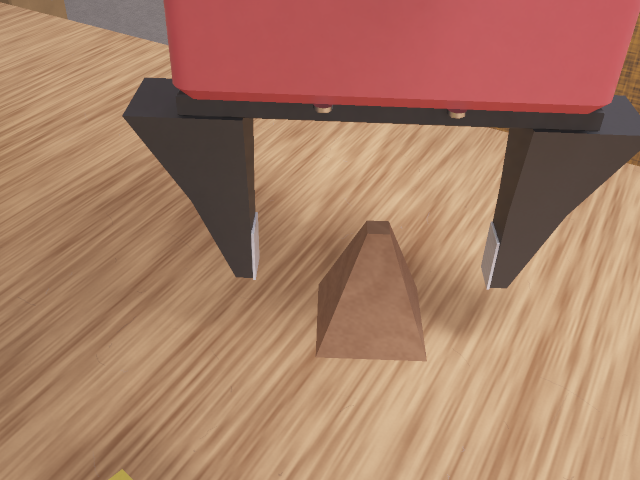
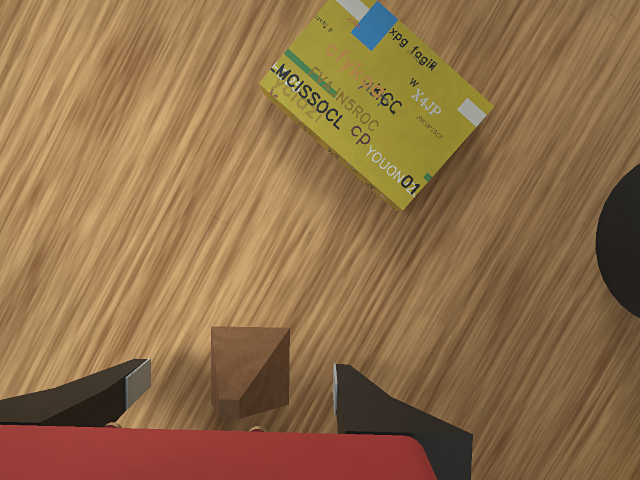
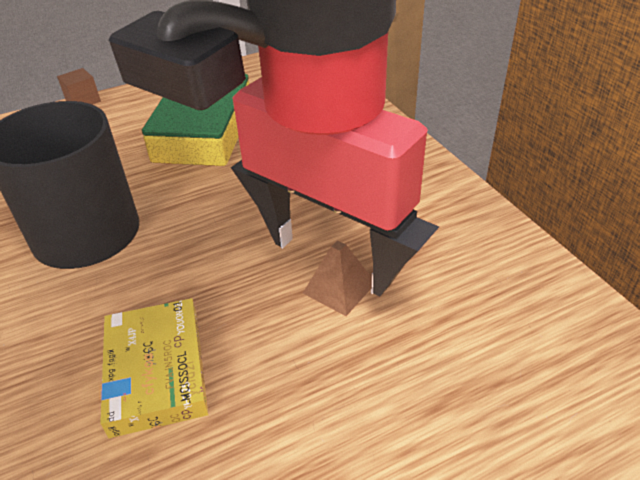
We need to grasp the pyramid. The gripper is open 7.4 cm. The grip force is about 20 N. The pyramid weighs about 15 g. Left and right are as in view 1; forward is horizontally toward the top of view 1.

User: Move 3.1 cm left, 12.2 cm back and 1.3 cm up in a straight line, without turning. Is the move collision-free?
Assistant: Yes.
